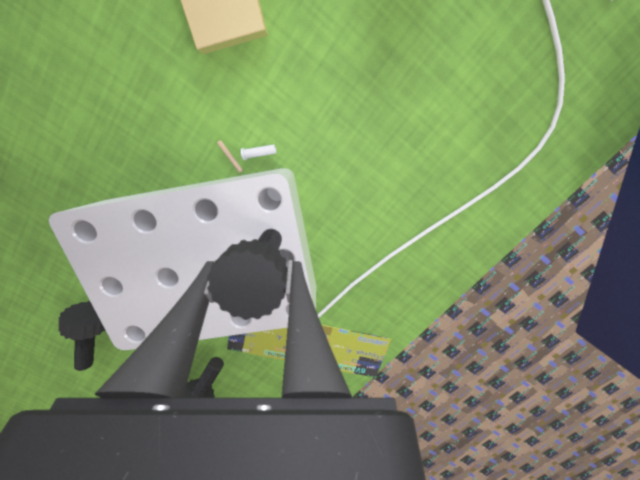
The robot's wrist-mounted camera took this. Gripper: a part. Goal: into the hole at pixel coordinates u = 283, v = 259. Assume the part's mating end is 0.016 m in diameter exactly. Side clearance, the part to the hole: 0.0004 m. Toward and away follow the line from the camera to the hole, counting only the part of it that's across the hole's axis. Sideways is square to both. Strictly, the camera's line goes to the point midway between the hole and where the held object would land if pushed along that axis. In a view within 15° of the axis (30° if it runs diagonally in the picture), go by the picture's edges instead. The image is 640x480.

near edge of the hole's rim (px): (287, 250)
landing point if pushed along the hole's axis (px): (273, 235)
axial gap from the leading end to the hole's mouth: 7 mm
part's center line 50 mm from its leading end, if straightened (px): (255, 269)
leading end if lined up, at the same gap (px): (282, 263)
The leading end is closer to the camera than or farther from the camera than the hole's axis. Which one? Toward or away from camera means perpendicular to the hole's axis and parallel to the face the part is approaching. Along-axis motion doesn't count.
closer
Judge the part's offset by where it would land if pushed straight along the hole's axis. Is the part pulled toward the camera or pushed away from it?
pulled
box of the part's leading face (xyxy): [262, 228, 281, 247]
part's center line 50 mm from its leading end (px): (255, 269)
